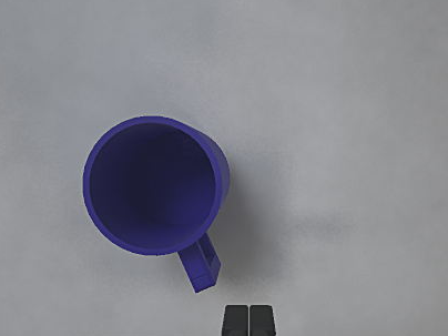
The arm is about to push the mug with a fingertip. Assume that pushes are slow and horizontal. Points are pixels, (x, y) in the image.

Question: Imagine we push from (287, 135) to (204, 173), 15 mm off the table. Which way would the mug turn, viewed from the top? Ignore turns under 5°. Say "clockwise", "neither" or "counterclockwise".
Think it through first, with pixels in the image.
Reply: In the image, it goes mostly left.
The center of mass is at (173, 190). Projected to the push's height, it's at (179, 187).
The push's line passes through the center of mass.
Pushing left, through the center of mass, slides it with almost no turn.
Answer: neither
